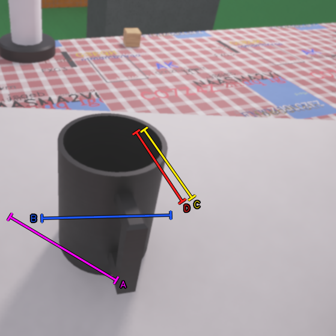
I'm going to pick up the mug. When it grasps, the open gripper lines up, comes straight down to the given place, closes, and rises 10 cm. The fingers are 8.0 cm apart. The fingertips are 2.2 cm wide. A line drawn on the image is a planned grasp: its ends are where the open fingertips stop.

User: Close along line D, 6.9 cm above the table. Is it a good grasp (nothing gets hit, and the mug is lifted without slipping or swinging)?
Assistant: No
